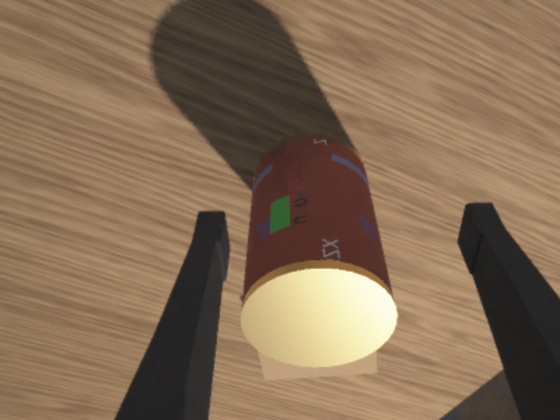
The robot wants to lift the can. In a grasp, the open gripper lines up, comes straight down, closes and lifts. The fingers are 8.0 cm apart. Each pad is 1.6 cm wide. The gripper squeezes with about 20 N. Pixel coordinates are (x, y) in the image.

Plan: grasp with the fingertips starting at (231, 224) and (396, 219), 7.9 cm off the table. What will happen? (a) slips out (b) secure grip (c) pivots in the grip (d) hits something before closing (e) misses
a
